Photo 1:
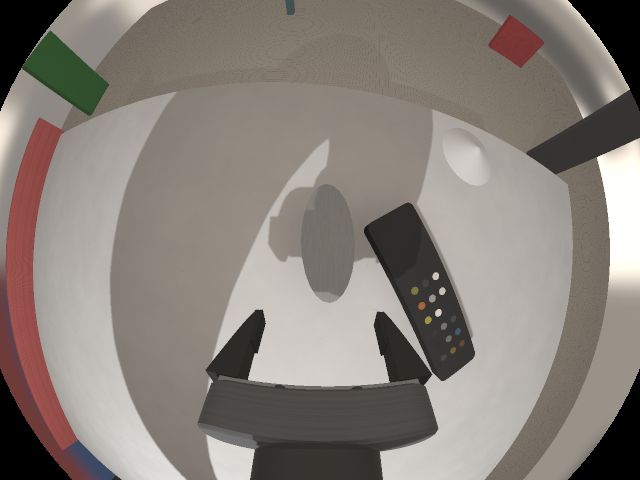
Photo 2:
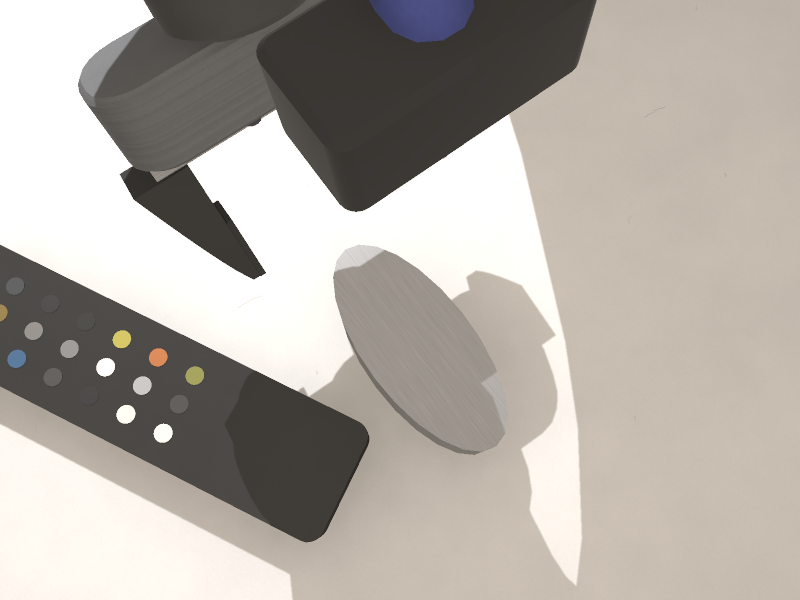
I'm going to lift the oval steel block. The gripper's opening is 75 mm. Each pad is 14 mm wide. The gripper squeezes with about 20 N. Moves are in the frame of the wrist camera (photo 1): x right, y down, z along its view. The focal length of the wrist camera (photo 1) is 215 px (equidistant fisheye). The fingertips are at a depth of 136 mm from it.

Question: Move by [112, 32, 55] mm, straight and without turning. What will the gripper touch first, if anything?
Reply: The remote
